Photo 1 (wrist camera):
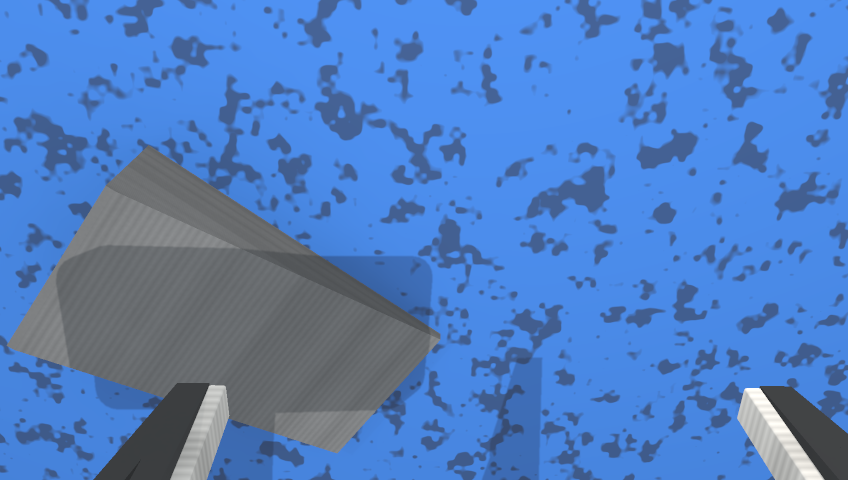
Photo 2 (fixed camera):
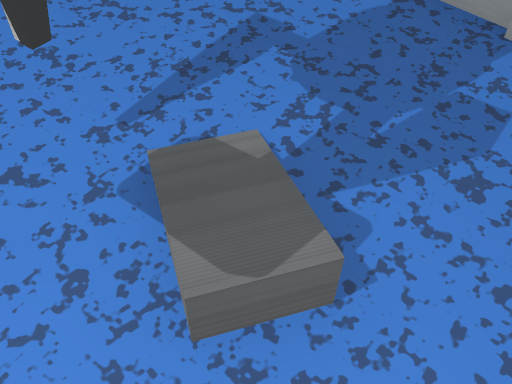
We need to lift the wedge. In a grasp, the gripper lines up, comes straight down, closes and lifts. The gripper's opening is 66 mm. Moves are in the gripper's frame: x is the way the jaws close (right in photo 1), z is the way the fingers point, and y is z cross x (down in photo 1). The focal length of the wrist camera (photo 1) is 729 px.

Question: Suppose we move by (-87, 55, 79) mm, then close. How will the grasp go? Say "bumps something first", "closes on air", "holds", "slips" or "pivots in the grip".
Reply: slips

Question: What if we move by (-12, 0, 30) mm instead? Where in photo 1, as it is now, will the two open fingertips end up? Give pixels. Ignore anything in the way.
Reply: (195, 285) and (593, 288)
